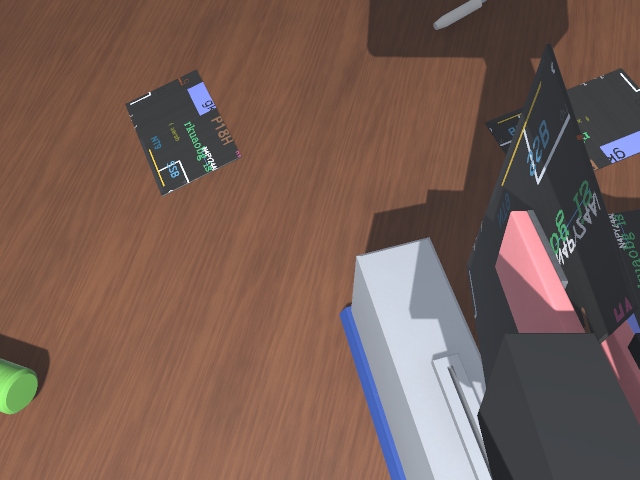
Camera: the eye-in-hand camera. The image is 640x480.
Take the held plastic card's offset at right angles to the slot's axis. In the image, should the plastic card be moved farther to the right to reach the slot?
Yes
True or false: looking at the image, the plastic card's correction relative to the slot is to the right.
True
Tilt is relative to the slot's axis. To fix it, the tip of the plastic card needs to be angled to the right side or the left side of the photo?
It needs to be angled to the left side.
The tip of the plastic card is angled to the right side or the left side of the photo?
It is angled to the right side.
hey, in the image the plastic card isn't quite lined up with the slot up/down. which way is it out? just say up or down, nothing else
up
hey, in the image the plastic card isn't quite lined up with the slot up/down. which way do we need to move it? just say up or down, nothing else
down
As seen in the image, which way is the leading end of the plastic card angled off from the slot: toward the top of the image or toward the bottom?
bottom
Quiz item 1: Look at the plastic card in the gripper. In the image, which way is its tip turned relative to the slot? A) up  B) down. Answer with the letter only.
B
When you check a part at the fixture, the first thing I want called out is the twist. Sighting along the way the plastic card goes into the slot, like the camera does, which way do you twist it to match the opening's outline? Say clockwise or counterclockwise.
counterclockwise
